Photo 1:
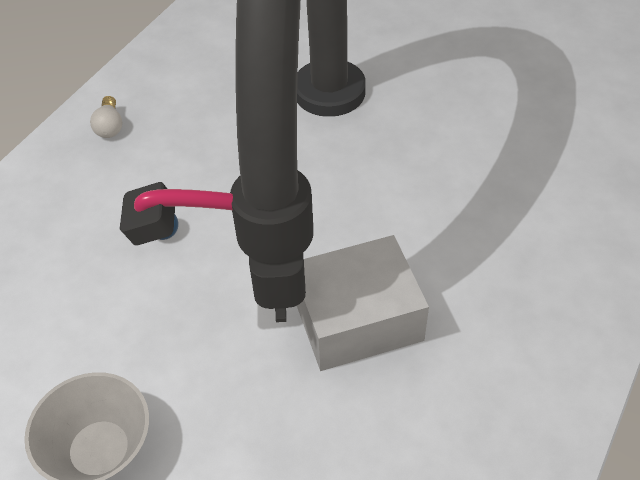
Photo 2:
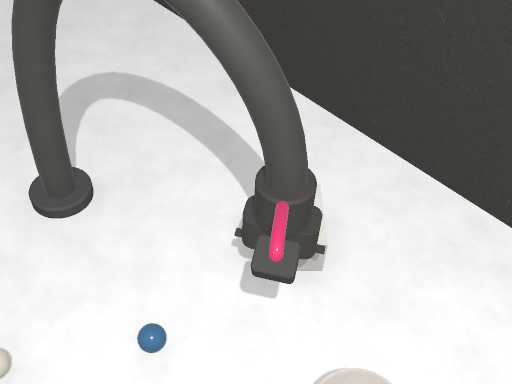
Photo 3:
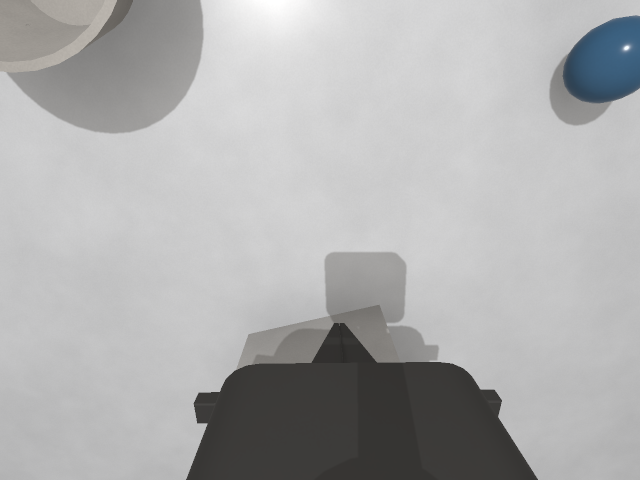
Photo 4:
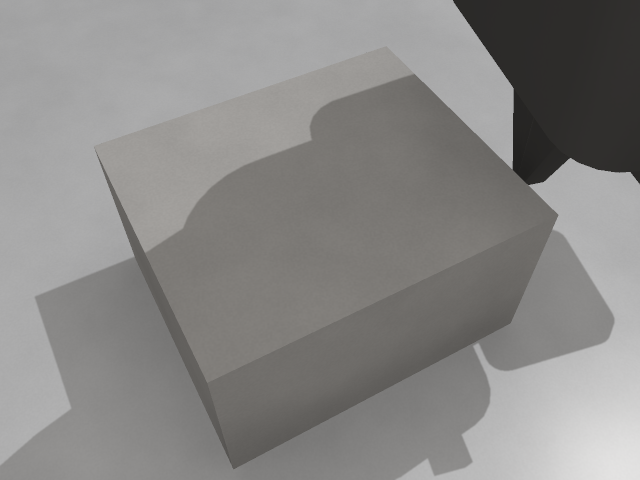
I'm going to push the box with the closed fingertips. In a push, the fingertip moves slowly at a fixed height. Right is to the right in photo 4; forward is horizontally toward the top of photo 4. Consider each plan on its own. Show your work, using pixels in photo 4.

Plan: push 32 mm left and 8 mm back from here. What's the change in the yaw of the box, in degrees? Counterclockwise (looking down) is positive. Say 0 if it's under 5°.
Center of mass: (316, 240)
Path: (527, 179) to (436, 198)
Looking along the push, its line passes 2 mm left of the center of mass.
That leaves almost no lever to turn it.
Answer: 0

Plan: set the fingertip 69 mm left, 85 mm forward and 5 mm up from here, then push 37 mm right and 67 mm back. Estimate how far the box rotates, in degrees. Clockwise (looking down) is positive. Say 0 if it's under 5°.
Center of mass: (316, 240)
Path: (321, 21) to (428, 132)
Looking along the push, its line passes 51 mm left of the center of mass.
Pushing on the left turns it clockwise.
Answer: 24

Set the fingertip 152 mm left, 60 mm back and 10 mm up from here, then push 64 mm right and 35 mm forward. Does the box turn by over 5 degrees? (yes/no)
Center of mass: (316, 240)
Path: (9, 319) to (257, 218)
Looking along the push, its line passes 1 mm left of the center of mass.
That leaves almost no lever to turn it.
Answer: no
